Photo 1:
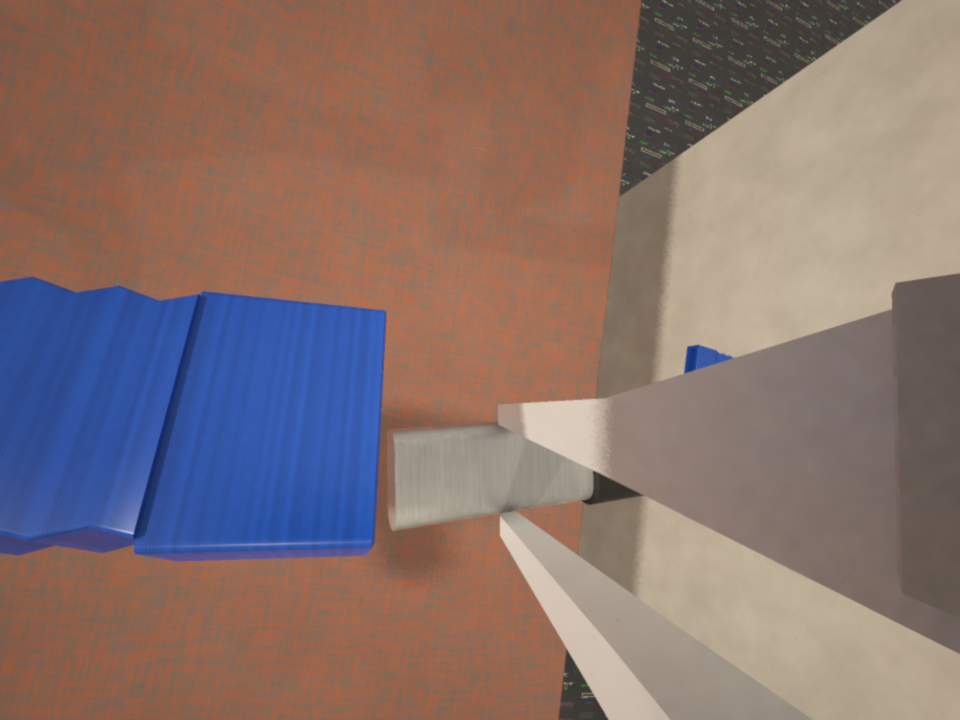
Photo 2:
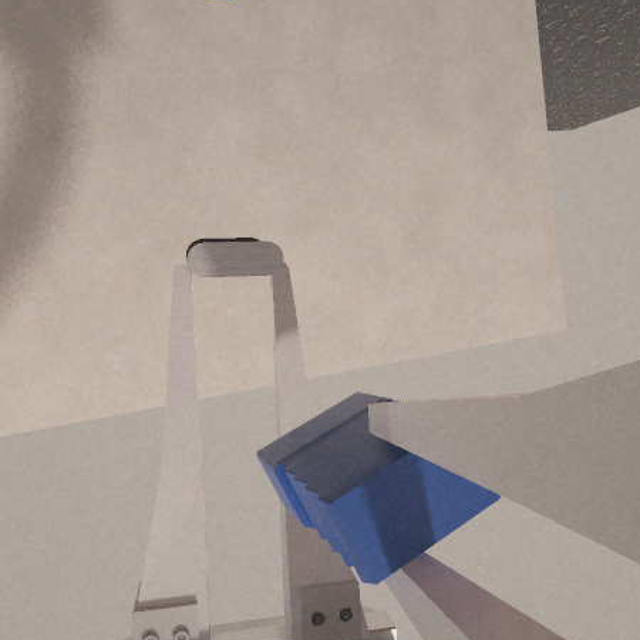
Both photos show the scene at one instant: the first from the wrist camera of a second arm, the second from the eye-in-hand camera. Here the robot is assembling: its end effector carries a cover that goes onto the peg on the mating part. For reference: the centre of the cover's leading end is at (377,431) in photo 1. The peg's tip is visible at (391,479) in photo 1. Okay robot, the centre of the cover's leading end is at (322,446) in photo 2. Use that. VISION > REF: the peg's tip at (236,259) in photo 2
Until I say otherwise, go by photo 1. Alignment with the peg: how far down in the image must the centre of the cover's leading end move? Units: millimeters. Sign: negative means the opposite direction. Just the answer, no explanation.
8.1
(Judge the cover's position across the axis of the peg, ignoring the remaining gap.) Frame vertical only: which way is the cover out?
Toward the top
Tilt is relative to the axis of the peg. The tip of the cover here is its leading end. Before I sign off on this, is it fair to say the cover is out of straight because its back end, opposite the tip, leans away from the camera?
Yes
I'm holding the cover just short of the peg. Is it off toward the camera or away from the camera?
It's off toward the camera.
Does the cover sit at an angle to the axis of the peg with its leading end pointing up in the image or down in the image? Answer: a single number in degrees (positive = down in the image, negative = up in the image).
7
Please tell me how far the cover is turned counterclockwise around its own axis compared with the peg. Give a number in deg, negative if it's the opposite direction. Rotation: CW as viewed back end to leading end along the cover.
25
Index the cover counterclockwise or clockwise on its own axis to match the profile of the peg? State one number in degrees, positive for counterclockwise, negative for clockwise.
-25
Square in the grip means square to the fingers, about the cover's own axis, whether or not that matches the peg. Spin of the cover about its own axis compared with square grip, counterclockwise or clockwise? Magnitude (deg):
counterclockwise, 25°
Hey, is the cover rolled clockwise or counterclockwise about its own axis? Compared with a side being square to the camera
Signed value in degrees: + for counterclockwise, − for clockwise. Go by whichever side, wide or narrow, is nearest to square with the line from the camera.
17
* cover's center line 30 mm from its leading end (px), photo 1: (111,421)
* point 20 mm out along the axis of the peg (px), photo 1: (298,490)
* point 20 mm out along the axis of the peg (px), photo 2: (240,261)
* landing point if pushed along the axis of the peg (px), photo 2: (314,433)
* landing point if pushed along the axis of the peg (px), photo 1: (459,425)
